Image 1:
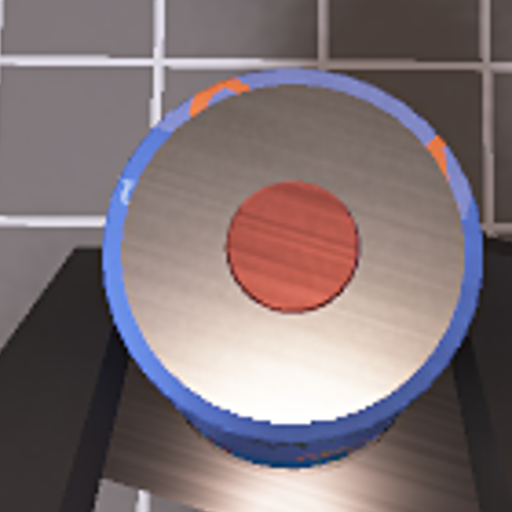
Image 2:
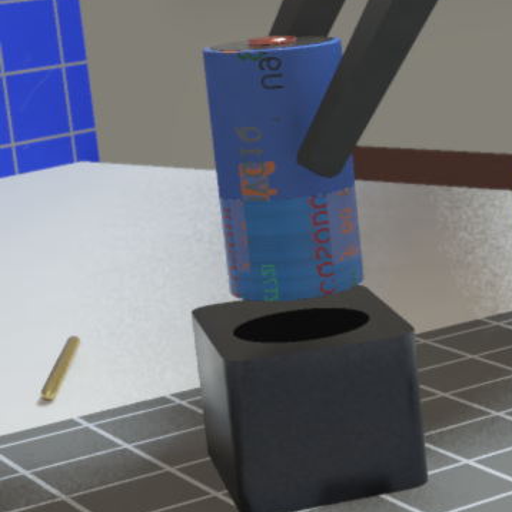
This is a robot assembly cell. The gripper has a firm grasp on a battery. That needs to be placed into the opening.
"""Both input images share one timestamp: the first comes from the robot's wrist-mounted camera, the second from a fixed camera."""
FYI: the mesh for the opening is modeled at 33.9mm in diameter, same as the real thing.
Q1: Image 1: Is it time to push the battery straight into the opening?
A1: Yes. It's lined up and straight, so push it straight in.
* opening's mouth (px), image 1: (290, 348)
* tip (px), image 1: (290, 338)
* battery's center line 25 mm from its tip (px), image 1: (291, 309)
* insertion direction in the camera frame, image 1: [0.00, 0.24, 0.97]
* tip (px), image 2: (297, 285)
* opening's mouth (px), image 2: (301, 324)
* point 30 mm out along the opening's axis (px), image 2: (289, 208)
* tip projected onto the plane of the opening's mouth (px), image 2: (301, 324)
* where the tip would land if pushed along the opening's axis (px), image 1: (290, 348)
